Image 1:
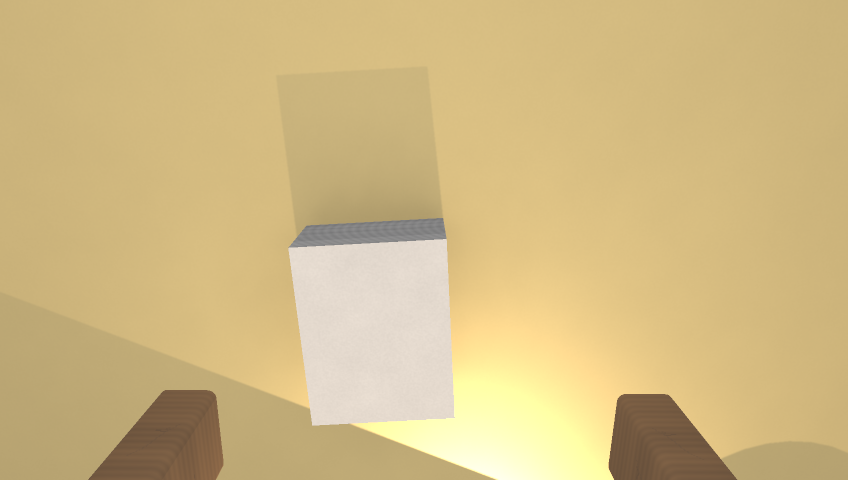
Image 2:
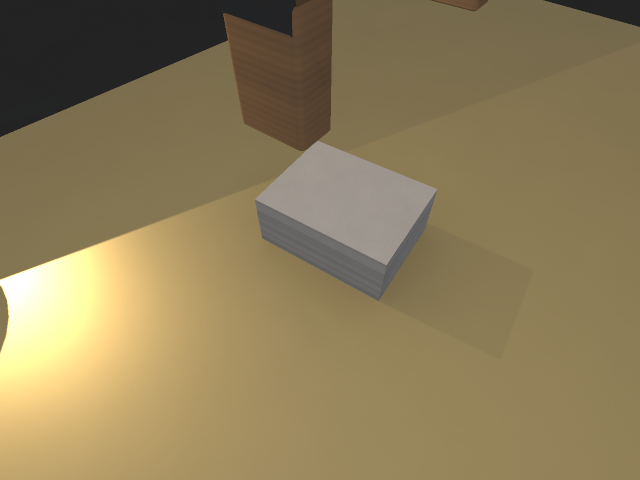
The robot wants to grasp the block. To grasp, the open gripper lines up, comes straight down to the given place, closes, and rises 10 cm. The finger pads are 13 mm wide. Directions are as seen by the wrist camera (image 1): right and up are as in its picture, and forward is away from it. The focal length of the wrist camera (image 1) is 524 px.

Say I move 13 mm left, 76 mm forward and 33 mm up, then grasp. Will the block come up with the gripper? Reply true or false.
true

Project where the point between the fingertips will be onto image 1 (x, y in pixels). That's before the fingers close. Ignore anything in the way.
[377, 241]
